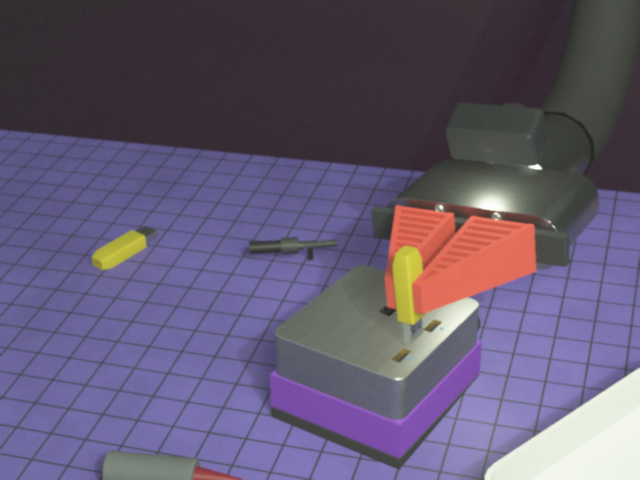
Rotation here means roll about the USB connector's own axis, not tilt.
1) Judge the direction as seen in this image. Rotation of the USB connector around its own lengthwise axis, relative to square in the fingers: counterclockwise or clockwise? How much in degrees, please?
Clockwise, 2.8°
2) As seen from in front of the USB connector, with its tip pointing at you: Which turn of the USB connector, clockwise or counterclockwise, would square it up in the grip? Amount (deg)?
Clockwise, 2.8°
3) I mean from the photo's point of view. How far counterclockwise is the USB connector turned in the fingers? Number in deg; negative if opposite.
-2.8
